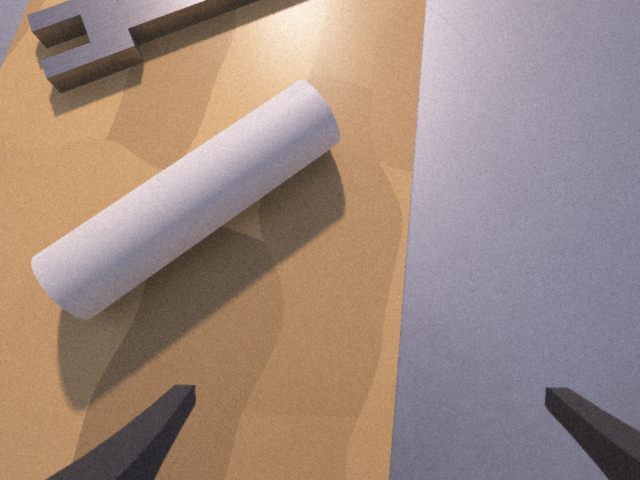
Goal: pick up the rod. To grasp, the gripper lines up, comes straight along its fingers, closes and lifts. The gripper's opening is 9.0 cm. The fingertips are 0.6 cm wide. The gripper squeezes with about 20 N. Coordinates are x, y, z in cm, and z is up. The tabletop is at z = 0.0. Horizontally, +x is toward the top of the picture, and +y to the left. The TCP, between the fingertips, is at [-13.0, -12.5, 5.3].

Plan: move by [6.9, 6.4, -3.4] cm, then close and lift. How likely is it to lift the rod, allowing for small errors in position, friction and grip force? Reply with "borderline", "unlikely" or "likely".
unlikely
